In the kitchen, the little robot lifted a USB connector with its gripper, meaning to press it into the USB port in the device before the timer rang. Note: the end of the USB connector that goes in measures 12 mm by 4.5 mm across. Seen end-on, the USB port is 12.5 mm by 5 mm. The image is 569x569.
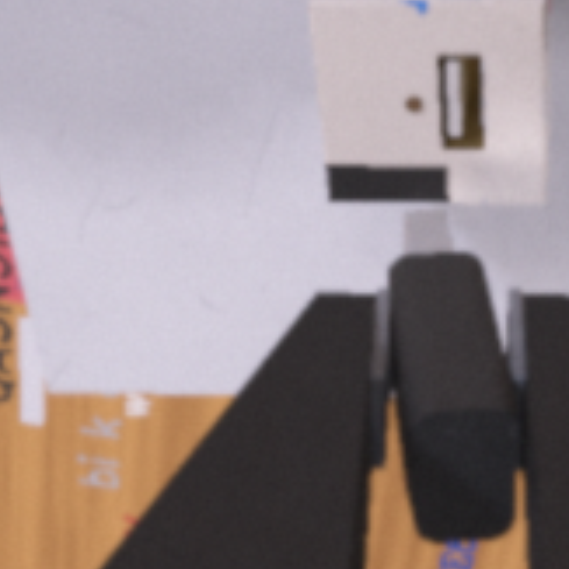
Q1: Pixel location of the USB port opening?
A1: x=461, y=103
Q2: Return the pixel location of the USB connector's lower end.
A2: x=424, y=257
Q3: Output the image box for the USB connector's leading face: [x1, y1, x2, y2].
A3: [402, 207, 445, 306]
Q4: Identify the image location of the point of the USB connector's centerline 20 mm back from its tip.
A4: x=443, y=359
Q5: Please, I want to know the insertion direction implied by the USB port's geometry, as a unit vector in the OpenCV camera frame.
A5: [0.06, -0.62, 0.78]
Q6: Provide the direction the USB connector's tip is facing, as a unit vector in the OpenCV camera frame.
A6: [-0.11, -0.53, 0.84]
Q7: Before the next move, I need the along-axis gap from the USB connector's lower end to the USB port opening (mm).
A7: 17 mm
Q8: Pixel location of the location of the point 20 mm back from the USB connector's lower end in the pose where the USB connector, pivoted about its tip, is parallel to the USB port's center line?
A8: x=407, y=376
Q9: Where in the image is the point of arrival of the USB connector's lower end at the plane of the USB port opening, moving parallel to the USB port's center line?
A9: x=435, y=171
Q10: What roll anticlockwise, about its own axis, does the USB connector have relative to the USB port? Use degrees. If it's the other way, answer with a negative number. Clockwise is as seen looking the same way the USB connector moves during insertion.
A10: -3
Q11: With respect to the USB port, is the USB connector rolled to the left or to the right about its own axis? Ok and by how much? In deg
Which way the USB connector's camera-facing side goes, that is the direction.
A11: right, 3°
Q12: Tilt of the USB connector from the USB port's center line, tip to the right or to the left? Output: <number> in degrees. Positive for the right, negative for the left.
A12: -9
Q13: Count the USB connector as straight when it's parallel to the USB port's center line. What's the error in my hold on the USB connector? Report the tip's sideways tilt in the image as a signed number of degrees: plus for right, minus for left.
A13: -9°
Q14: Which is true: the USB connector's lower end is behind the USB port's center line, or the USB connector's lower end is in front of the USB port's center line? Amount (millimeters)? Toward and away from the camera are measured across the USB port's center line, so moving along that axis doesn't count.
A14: behind, 9 mm
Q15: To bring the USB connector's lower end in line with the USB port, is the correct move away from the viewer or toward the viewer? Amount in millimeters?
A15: toward, 9 mm
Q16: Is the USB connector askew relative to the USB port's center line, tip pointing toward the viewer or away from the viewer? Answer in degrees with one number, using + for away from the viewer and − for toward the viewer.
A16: 7
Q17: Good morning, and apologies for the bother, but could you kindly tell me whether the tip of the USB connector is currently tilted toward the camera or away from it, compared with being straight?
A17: Away
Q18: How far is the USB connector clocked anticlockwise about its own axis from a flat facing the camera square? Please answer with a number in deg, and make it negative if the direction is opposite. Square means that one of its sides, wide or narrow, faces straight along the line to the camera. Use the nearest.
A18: -9
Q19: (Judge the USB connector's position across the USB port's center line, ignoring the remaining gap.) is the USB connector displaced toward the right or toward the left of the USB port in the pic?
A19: toward the left
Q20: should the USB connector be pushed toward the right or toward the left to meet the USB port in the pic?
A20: toward the right
